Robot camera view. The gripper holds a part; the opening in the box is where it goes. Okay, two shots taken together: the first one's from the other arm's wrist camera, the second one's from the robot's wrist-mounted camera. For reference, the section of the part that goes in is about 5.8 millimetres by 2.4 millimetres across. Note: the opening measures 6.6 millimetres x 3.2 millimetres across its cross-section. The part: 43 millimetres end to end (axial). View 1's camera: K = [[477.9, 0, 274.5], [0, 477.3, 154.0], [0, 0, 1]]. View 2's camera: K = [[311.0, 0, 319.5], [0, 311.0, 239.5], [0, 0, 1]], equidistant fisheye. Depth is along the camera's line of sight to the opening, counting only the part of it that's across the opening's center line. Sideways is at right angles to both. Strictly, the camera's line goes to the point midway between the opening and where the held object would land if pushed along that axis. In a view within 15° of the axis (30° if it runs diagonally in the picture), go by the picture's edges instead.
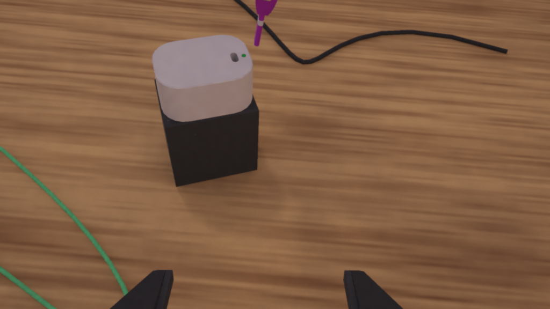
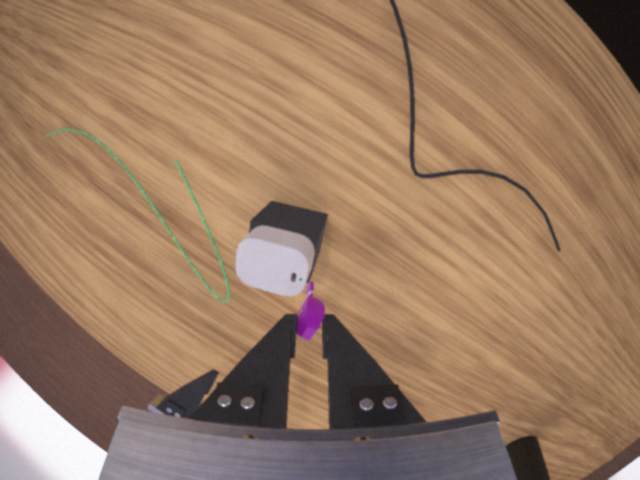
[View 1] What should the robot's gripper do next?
Swing the part's rear end 8° left and 4° closer to the camera, pivoting on its tip. Turn it 16° counterclockwise, as seen from its rear end. Move the part 10 mm left and 4 mm closer to the camera. Then push it straight in.

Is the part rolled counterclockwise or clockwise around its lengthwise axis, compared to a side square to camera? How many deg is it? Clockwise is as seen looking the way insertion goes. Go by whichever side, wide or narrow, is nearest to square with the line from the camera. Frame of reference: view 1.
Can't tell exactly from this view: somewhere between 2° counterclockwise and 31° counterclockwise. A closer look or another angle would help.

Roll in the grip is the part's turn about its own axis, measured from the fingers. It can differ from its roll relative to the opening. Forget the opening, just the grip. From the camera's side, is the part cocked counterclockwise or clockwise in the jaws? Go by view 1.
clockwise

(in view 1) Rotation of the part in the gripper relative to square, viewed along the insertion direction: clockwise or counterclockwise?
Clockwise
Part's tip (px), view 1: (256, 42)
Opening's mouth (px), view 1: (234, 57)
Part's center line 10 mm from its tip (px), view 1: (260, 23)
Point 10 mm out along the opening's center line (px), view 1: (234, 39)
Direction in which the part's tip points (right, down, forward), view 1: [-0.18, 0.68, 0.71]
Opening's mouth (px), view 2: (293, 277)
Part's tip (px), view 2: (310, 284)
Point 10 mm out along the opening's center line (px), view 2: (289, 286)
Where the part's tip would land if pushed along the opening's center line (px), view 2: (311, 280)
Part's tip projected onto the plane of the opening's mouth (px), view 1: (256, 51)
